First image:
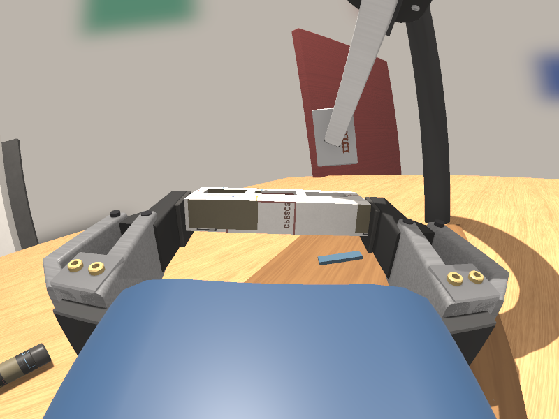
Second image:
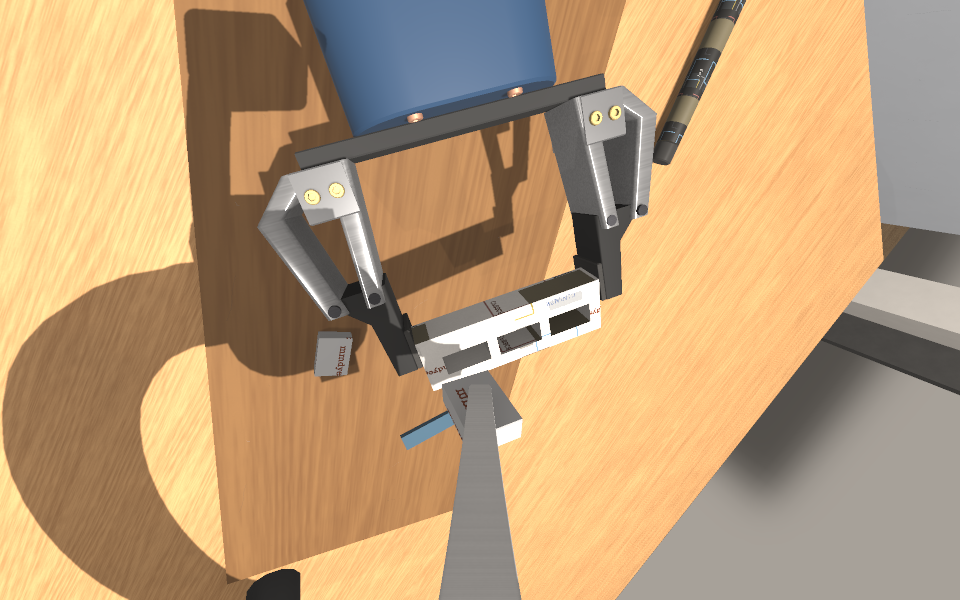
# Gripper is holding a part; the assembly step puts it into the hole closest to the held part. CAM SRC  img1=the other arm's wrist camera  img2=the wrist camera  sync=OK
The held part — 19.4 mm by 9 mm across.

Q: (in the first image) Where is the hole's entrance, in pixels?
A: (325, 194)

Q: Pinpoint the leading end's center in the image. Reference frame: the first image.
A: (337, 164)

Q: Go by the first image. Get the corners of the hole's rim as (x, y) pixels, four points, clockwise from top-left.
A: (304, 191), (343, 193), (348, 197), (306, 195)

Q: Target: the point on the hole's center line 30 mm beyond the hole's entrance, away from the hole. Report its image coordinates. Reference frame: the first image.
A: (329, 134)

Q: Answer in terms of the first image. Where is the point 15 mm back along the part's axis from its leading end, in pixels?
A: (335, 134)

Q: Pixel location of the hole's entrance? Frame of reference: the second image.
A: (467, 357)

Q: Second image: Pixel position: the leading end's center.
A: (465, 384)

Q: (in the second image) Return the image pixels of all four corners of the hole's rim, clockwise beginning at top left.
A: (442, 357), (487, 340), (491, 358), (448, 374)

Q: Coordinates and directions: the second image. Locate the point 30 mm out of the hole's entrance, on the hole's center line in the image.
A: (488, 406)

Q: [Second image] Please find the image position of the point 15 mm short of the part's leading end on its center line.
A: (480, 411)

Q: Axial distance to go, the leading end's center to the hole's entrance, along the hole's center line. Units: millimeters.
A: 15 mm

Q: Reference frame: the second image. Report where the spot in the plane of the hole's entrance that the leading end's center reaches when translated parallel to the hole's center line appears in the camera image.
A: (456, 362)

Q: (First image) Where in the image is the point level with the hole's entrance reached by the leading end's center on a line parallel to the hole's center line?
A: (335, 194)

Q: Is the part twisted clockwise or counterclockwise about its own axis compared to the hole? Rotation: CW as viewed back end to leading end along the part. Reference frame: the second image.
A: Clockwise

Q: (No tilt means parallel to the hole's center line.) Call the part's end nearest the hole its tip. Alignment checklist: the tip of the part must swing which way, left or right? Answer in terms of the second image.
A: right

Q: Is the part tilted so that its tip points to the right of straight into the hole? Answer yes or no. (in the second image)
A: no

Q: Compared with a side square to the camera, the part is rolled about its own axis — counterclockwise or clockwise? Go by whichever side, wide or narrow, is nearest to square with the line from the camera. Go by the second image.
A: Clockwise

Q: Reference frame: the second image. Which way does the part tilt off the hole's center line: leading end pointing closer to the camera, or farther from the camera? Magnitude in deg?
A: 4° closer

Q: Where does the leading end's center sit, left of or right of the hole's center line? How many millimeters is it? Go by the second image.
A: 5 mm left

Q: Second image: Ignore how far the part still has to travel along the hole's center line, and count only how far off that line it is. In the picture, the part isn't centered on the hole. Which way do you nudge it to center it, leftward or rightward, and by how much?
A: Rightward, 5 mm

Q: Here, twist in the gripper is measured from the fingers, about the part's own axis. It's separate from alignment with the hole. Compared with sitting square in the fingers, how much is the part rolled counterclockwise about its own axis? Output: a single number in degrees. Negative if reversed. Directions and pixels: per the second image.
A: 0

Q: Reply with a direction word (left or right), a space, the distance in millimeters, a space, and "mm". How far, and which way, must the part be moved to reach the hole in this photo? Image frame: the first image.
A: left 5 mm

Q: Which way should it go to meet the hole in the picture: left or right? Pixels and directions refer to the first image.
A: Left
